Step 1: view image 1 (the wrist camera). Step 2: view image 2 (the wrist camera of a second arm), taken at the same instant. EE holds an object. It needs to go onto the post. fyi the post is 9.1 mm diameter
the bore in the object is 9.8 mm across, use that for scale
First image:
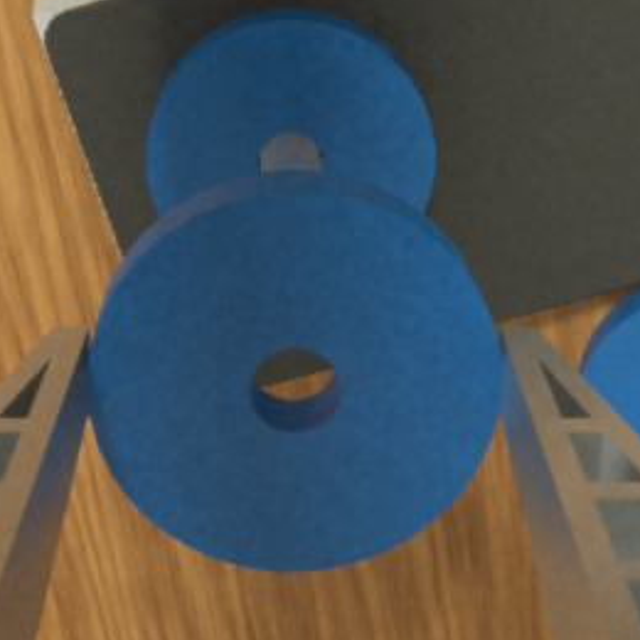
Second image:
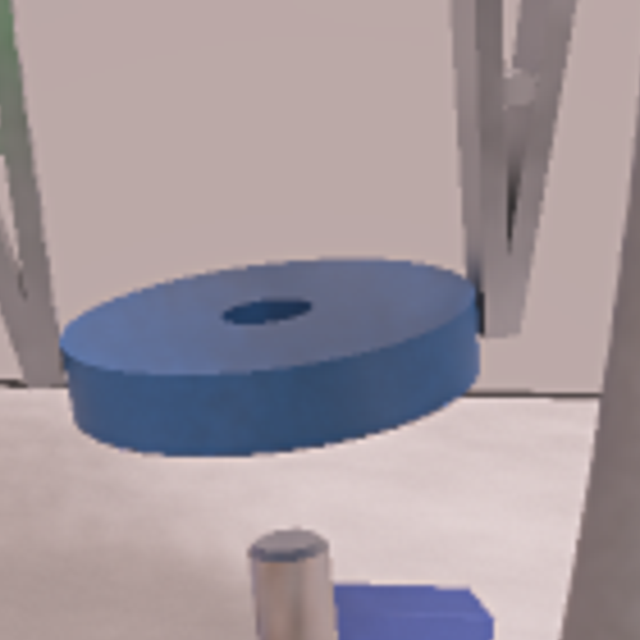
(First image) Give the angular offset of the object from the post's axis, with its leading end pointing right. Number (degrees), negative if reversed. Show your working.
Leading end at (292, 359)
10 mm back along its center line: (296, 396)
If it were straight, that would be at (293, 399)
The difference has a component of 2.2 px right
At about 9.49 px/mm, that's 2.2 / 9.49 = 0.2 mm
Its back end leans asin(0.2 / 10) = 1° that way, so its leading end points left
So: -1

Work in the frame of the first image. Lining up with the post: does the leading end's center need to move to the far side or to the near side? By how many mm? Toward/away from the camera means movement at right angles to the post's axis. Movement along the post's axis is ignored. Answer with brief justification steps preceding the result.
The first image: leading end at (292, 359), post at (295, 290)
The second image: leading end at (275, 388), post at (287, 539)
Let g be the gap along the axis, d the offset away from the first image's camera, and s the offset to the right in the first image
s ≈ -0.6 mm
In the first image it looks 7.7 mm out along the axis: 0.38 g + 0.93 d = 7.7
In the second image it looks 16.3 mm out along the axis: 0.94 g + 0.33 d - 0.04 s = 16.3
Solving: g = 16.8 mm, d = 1.4 mm
So: 1.4 mm to the near side

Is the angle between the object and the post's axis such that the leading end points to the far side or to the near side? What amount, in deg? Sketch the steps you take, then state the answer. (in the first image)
Leading end at (292, 359)
10 mm back along its center line: (296, 396)
If it were straight, that would be at (293, 399)
The difference has a component of 2.8 px to the near side
At about 8.52 px/mm, that's 2.8 / 8.52 = 0.3 mm
Its back end leans asin(0.3 / 10) = 2° that way, so its leading end points to the far side
So: 2° to the far side
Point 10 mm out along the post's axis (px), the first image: (297, 323)
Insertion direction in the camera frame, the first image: [-0.01, -0.38, 0.92]
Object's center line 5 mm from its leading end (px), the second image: (270, 343)
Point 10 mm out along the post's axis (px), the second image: (278, 453)
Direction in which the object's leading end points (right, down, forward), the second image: [0.11, 0.88, 0.46]
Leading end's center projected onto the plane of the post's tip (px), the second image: (291, 535)
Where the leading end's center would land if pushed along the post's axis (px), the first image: (291, 301)
